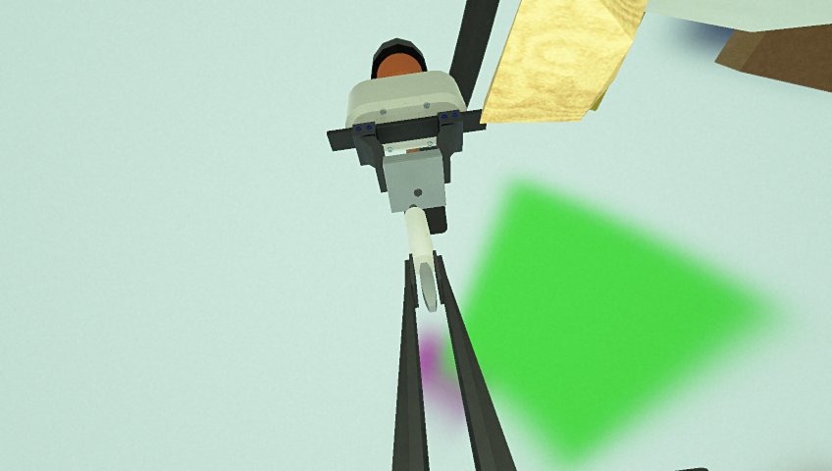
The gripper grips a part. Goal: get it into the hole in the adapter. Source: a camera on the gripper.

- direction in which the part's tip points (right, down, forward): [-0.10, -0.54, 0.83]
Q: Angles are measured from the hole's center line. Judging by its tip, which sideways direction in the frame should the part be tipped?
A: Right
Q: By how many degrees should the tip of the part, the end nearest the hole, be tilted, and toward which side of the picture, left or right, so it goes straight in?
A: 2° to the right
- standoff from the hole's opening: 22 mm
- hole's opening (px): [418, 192]
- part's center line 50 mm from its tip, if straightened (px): [418, 256]
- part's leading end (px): [413, 207]
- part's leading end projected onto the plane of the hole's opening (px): [411, 192]
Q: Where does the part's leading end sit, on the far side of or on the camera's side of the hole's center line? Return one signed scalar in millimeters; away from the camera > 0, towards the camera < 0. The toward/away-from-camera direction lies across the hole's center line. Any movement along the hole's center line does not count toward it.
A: -1
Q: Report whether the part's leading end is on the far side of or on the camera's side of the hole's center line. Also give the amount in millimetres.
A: camera's side, 1 mm
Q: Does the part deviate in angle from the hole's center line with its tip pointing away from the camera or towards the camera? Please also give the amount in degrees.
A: towards, 1°
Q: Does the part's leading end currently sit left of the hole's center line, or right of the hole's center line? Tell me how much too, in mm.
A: left, 4 mm
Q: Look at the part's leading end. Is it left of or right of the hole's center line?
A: left
